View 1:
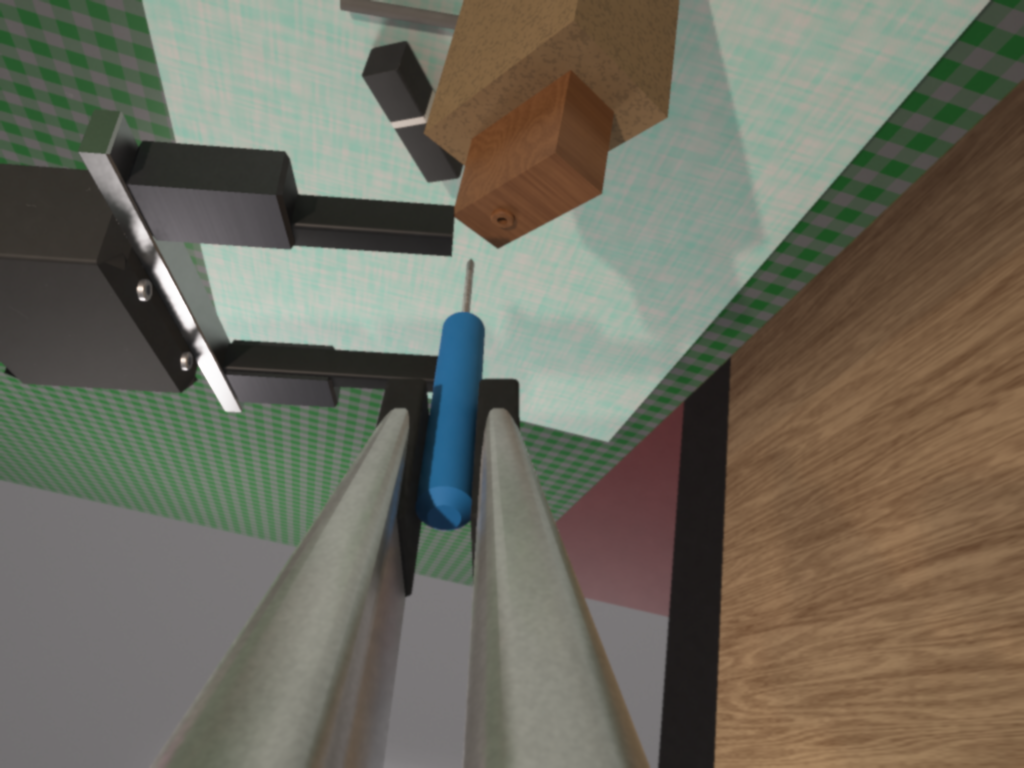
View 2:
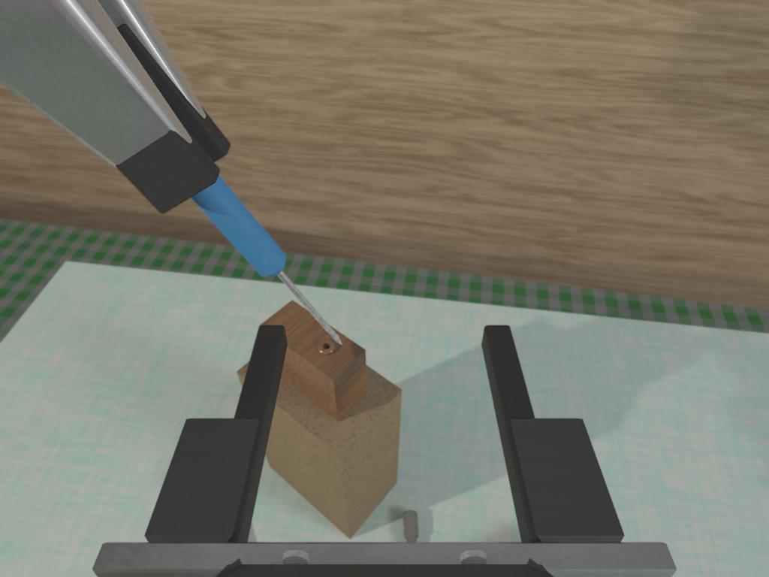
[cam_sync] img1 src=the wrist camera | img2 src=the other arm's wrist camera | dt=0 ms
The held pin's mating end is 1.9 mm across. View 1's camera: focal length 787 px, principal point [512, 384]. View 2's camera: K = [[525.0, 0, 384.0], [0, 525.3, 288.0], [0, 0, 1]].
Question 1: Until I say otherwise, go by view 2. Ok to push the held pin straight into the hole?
Not yet. Swing the held pin's back end 28 degrees right and 12 degrees closer to the camera, pivoting on its leading end. Move the held pin 5.1 mm left and 6.9 mm farther from the camera. Then guide it straight in.
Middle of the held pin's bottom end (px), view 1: [471, 258]
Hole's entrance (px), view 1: [502, 220]
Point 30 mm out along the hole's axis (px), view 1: [480, 320]
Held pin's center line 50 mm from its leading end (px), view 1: [460, 362]
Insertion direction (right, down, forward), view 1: [0.16, -0.87, 0.46]
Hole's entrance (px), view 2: [326, 346]
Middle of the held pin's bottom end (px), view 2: [341, 344]
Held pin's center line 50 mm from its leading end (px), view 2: [244, 231]
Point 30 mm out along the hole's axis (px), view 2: [319, 285]
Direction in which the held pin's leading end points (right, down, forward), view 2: [0.49, 0.67, 0.56]
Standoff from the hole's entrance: 8.8 mm
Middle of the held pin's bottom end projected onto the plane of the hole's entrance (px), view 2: [343, 360]
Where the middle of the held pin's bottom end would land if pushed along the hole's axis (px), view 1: [477, 231]

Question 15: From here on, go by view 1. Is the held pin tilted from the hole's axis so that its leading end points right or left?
Left

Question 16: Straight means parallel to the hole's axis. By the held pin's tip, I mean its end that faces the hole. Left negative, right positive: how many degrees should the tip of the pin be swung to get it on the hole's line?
4°

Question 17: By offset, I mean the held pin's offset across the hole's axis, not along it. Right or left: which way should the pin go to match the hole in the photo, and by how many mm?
Right, 5.5 mm
